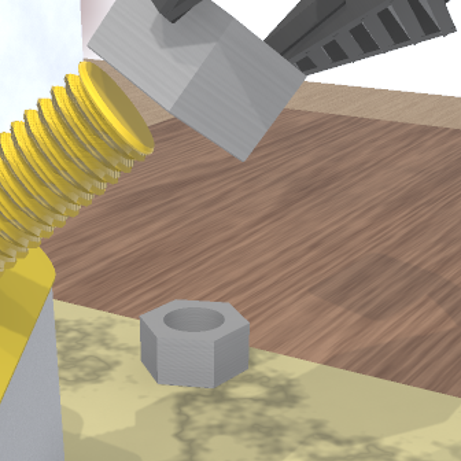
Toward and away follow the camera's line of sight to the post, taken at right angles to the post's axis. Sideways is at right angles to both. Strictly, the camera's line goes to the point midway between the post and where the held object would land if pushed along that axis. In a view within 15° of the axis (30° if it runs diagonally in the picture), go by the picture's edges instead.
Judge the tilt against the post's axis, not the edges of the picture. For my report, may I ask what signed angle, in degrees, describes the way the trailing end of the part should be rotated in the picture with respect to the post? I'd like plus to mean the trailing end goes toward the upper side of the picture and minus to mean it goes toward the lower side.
-16°
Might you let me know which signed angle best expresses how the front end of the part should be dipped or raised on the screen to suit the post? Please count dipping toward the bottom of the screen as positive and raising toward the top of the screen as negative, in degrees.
-16°
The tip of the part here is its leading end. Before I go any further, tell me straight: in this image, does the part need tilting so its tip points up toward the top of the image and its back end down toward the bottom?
Yes
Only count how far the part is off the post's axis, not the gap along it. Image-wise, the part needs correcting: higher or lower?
Higher
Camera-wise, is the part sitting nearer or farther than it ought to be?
farther
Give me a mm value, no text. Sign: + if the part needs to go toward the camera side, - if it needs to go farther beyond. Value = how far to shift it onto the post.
2.9
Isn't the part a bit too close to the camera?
No
